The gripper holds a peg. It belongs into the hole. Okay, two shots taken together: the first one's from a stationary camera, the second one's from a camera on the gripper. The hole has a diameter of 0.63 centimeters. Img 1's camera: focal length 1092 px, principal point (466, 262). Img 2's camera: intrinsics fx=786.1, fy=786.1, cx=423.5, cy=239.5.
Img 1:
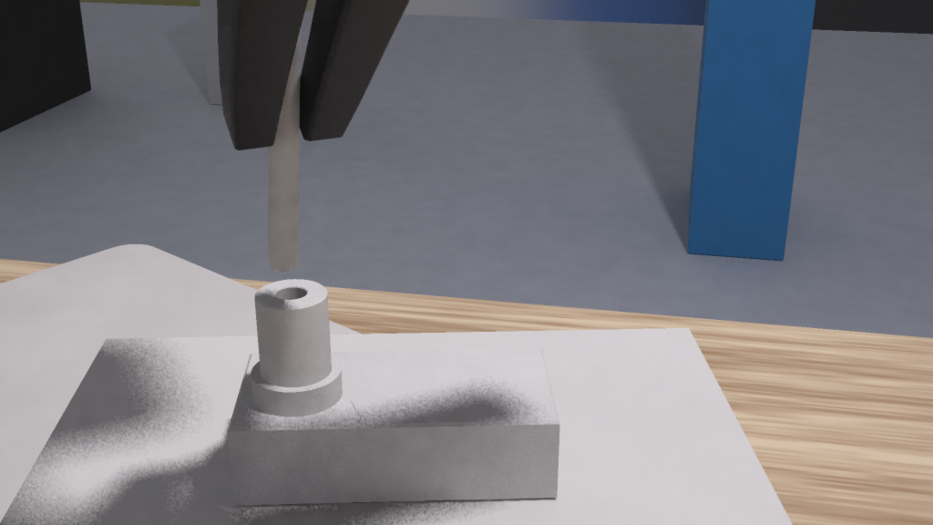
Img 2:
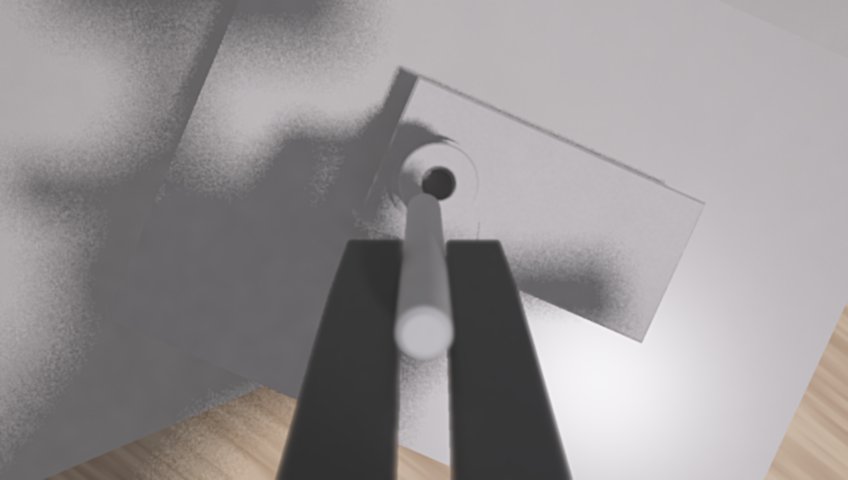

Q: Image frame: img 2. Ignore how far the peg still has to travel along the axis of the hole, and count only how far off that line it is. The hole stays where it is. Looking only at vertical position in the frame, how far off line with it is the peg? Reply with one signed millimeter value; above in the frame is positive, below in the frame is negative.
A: -4.6 mm

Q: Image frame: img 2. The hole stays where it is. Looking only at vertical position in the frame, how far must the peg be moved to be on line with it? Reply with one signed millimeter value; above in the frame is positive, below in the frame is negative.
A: +4.6 mm

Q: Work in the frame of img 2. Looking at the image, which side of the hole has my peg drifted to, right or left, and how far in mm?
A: Left, 2.6 mm

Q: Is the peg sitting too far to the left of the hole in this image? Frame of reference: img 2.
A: Yes

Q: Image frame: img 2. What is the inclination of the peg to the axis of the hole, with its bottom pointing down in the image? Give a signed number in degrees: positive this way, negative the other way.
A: -12

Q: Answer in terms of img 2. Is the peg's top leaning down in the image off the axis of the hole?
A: yes
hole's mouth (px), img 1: (291, 292)
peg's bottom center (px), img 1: (282, 265)
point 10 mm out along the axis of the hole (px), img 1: (288, 246)
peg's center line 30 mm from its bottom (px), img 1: (283, 127)
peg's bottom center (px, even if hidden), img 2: (424, 209)
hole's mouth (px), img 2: (438, 183)
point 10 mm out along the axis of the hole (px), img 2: (439, 181)
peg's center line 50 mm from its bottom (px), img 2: (424, 311)
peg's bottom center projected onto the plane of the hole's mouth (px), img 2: (424, 208)
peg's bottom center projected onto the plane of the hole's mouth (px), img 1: (285, 303)
